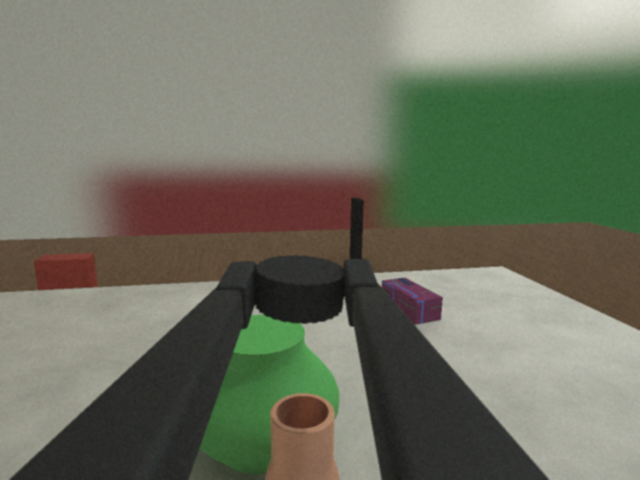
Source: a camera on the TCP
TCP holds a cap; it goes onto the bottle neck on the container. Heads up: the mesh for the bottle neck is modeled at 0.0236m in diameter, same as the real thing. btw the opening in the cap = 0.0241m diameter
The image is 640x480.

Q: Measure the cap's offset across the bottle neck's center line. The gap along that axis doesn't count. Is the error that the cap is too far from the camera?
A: No
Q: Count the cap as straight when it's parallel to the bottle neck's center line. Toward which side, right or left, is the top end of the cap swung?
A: right
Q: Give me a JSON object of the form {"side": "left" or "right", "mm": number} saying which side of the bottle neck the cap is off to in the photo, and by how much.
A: {"side": "left", "mm": 1.3}
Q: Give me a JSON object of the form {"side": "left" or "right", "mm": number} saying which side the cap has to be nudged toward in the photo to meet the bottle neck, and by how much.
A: {"side": "right", "mm": 1.3}
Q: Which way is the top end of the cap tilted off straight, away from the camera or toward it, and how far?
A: Toward the camera, 2 degrees
